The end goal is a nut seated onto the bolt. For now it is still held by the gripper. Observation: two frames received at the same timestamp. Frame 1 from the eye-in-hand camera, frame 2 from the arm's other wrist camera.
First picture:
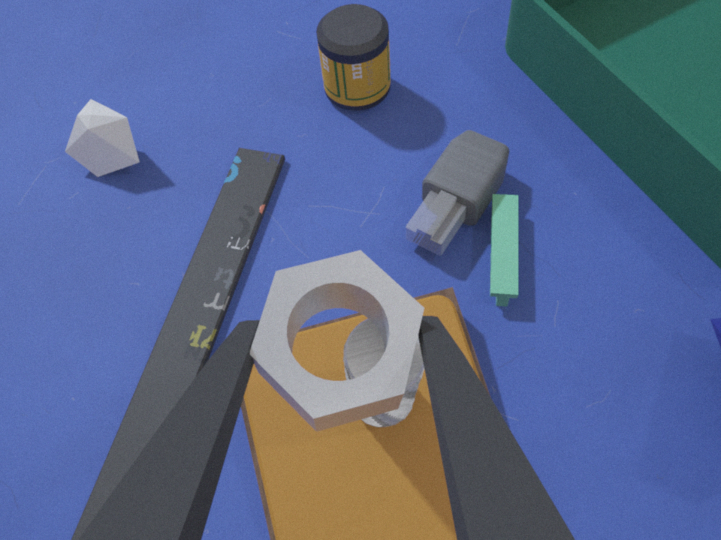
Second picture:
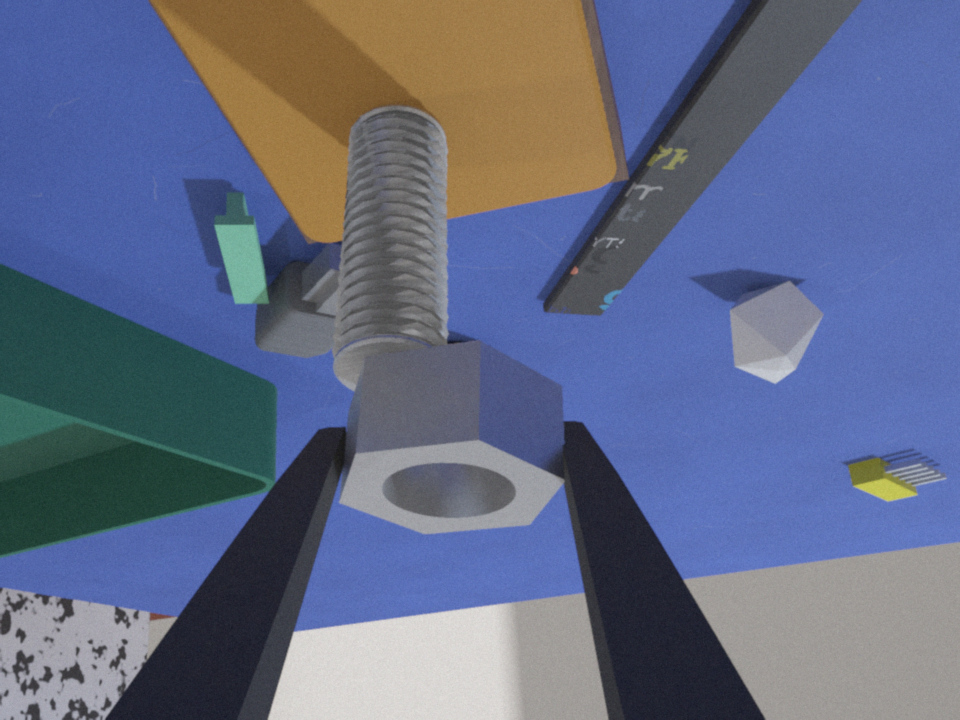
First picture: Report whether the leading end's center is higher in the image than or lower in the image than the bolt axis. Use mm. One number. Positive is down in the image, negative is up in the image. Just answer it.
0.8
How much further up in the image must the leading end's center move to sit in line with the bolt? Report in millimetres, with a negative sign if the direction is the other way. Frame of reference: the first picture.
0.8
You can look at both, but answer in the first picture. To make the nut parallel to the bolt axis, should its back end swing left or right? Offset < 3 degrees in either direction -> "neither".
neither
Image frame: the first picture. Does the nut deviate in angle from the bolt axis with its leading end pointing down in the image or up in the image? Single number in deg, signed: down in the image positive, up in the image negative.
1
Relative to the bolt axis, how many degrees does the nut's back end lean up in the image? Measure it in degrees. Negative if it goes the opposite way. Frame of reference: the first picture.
1
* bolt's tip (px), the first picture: (385, 353)
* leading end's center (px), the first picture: (338, 352)
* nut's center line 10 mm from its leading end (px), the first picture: (338, 336)
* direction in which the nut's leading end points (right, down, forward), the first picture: [-0.02, 0.37, 0.93]
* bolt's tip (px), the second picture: (389, 372)
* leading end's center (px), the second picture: (452, 397)
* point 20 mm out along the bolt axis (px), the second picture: (384, 507)
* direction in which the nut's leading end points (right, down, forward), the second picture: [0.02, -0.85, 0.53]
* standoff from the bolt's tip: 4.6 mm
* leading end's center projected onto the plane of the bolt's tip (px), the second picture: (452, 367)
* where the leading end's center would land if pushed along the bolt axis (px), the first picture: (339, 357)
